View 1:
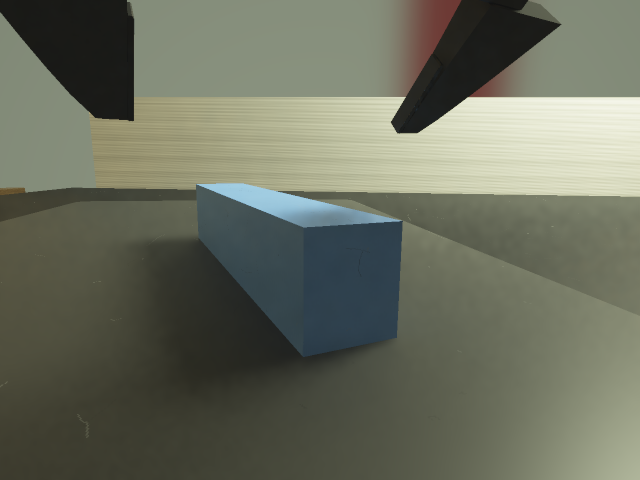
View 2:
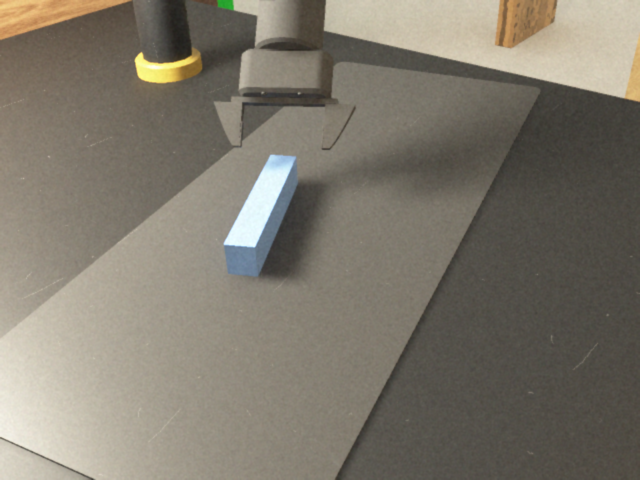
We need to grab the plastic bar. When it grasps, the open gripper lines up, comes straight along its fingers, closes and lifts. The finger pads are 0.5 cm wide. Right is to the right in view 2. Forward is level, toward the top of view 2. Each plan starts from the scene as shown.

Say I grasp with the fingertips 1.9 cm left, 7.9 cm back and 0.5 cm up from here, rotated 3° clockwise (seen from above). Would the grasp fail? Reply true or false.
true

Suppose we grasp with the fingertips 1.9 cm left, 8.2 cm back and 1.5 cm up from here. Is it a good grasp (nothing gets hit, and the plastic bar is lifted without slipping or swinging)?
No

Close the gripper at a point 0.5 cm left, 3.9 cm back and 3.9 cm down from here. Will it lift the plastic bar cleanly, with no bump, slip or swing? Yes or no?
Yes

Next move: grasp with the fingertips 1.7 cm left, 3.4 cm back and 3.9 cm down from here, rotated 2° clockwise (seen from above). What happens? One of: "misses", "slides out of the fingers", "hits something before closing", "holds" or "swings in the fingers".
holds

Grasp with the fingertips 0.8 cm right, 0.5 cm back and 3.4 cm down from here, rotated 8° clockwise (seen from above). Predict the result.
It's held firmly, and lifts cleanly.

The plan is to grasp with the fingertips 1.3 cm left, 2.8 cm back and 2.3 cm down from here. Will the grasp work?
No

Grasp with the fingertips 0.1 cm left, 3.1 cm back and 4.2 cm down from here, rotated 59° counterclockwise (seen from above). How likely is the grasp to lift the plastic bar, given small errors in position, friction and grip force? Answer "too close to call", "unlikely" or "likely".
unlikely

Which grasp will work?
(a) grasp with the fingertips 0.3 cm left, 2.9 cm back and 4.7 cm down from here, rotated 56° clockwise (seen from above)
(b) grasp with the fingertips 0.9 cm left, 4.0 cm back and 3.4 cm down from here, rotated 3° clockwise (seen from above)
(b)

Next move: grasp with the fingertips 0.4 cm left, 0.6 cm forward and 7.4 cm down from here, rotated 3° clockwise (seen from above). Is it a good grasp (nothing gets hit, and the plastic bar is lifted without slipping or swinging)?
No

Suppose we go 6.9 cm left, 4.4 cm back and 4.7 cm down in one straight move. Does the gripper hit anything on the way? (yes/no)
yes
